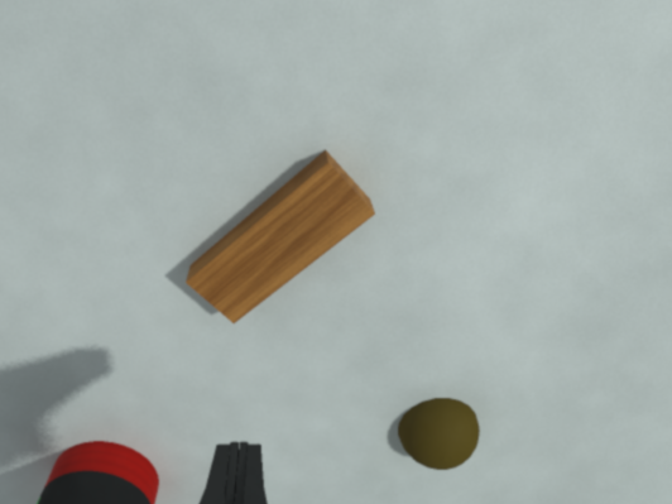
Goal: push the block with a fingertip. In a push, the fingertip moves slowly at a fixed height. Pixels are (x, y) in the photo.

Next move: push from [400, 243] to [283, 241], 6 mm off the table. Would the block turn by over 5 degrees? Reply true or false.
true
